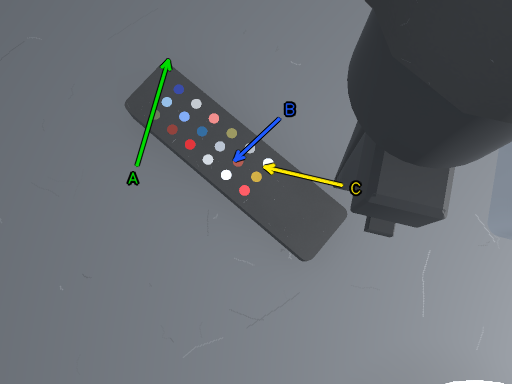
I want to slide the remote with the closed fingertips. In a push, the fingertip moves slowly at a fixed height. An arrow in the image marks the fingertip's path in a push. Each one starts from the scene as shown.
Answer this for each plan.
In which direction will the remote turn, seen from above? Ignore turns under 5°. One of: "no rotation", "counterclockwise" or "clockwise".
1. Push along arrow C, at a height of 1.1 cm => clockwise
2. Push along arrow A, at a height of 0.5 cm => clockwise
